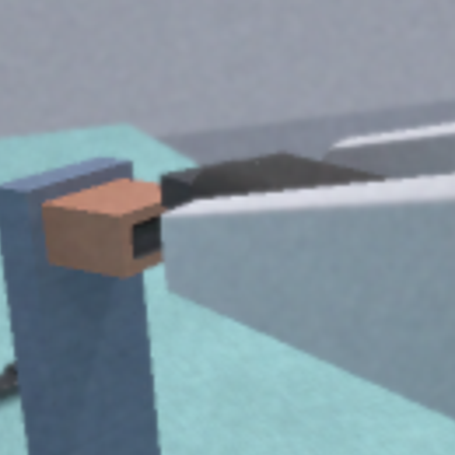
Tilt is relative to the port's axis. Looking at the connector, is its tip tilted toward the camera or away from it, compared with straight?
away
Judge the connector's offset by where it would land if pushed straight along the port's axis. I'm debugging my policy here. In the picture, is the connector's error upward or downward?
Upward
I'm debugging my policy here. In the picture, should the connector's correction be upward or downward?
Downward
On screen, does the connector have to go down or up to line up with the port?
Down
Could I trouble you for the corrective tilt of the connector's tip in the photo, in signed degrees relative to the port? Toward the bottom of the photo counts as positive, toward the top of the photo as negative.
+5.9°
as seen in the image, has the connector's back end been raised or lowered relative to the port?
it's been lowered.
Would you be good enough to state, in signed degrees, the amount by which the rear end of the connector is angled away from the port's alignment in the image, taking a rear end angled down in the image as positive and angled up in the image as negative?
+5.9°
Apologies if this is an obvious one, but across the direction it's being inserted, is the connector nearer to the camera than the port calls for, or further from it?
nearer
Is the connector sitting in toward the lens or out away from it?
in
